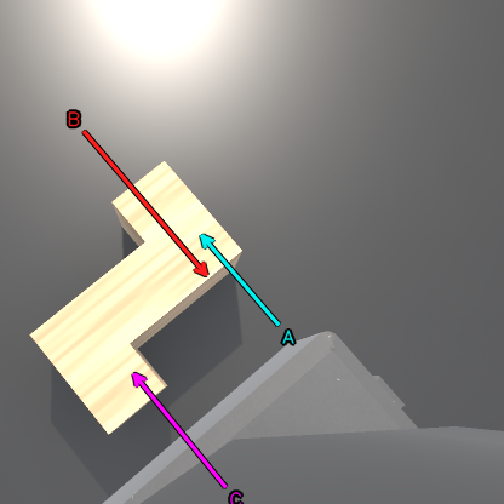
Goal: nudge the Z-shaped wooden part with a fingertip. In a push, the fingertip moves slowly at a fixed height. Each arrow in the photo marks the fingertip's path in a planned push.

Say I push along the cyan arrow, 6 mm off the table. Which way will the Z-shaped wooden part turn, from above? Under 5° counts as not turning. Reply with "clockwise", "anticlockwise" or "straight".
anticlockwise
